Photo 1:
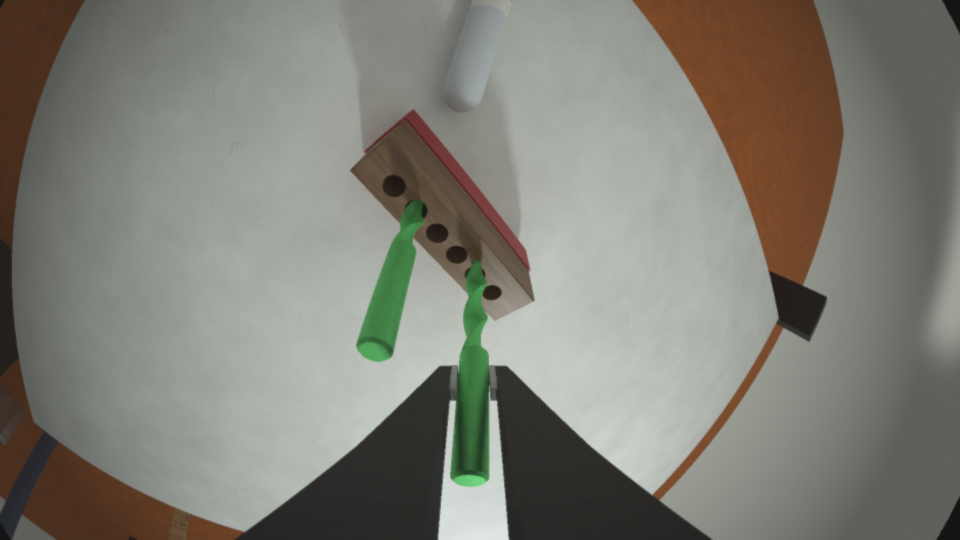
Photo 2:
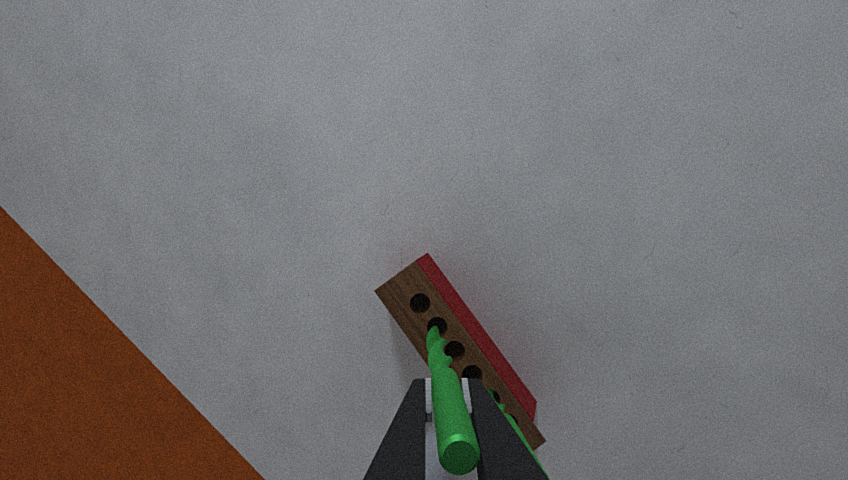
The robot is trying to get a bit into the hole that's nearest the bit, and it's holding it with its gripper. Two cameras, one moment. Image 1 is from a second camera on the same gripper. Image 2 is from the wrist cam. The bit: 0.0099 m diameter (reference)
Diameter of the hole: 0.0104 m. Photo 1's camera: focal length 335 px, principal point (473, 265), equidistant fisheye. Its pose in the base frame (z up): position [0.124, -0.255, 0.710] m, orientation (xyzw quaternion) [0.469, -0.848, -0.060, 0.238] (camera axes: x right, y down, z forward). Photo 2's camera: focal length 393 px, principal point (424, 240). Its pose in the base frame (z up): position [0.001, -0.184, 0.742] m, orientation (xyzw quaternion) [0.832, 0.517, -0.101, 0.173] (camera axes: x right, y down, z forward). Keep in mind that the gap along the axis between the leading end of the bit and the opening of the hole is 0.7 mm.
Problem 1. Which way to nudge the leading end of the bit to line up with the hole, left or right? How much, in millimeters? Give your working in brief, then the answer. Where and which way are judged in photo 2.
Leading end at (435, 335), hole at (437, 327)
Gap along the axis ≈ 0.7 mm
Pushed straight in, it lands at (435, 335)
Its miss has a component of 2.2 px left
Scale that way ≈ 2.01 px/mm
Offset = 2.2 / 2.01 = 1.1 mm
Answer: 1.1 mm right
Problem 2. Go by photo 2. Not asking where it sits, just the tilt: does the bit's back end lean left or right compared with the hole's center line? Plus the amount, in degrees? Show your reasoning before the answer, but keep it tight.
Leading end at (435, 335)
50 mm back along its center line: (442, 372)
If it were straight, that would be at (439, 357)
The difference has a component of 3.3 px right
At about 2.72 px/mm, that's 3.3 / 2.72 = 1.2 mm
Its back end leans asin(1.2 / 50) = 1° that way, so its leading end points left
Answer: 1° right
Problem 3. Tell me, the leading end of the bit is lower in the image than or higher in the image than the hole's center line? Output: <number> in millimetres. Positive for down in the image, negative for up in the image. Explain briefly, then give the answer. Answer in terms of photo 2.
Leading end at (435, 335), hole at (437, 327)
Gap along the axis ≈ 0.7 mm
Pushed straight in, it lands at (435, 335)
Its miss has a component of 8.0 px down in the image
Scale that way ≈ 2.04 px/mm
Offset = 8.0 / 2.04 = 3.9 mm
Answer: +3.9
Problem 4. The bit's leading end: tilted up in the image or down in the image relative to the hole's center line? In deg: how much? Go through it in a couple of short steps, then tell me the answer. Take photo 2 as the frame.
Leading end at (435, 335)
50 mm back along its center line: (442, 372)
If it were straight, that would be at (439, 357)
The difference has a component of 15.2 px down in the image
At about 2.78 px/mm, that's 15.2 / 2.78 = 5.5 mm
Its back end leans asin(5.5 / 50) = 6° that way, so its leading end points up in the image
Answer: 6° up
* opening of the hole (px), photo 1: (474, 274)
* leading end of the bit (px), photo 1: (477, 269)
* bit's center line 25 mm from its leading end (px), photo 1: (476, 299)
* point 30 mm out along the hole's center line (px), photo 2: (439, 337)
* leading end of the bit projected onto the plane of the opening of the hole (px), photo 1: (477, 268)
